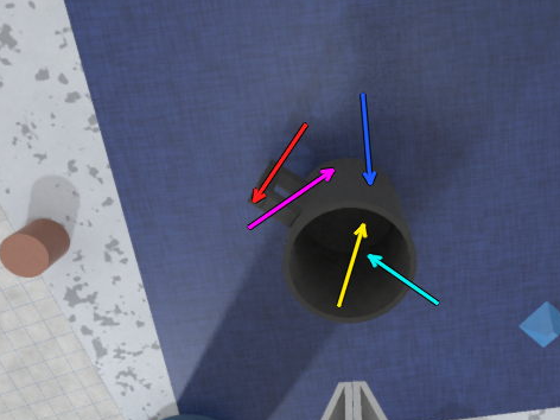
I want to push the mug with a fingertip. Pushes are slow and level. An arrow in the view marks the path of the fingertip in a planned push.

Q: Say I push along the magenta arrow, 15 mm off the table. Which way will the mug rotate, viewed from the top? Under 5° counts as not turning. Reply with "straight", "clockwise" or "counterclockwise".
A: clockwise
